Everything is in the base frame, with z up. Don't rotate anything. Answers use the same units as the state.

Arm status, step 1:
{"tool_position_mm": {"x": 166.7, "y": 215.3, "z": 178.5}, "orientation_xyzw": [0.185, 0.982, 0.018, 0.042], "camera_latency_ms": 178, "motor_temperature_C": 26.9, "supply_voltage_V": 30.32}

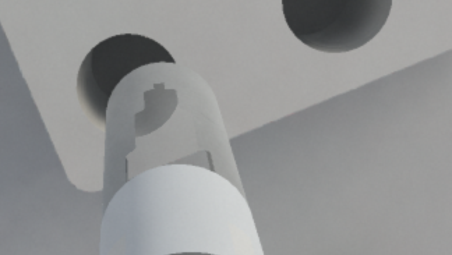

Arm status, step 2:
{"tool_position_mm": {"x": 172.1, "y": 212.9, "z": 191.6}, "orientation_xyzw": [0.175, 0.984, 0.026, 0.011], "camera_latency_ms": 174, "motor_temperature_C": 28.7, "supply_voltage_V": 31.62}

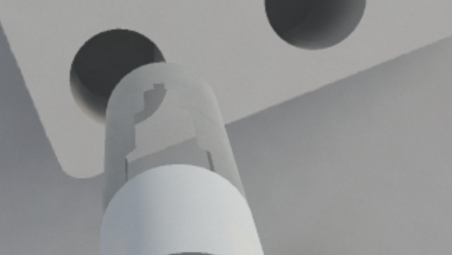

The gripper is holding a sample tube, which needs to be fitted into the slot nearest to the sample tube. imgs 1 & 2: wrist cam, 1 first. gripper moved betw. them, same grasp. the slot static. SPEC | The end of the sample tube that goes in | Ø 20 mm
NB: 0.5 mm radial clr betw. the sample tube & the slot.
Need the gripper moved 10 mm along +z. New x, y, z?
{"x": 172.1, "y": 212.9, "z": 201.6}
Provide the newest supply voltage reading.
31.62 V
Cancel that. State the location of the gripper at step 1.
{"x": 166.7, "y": 215.3, "z": 178.5}
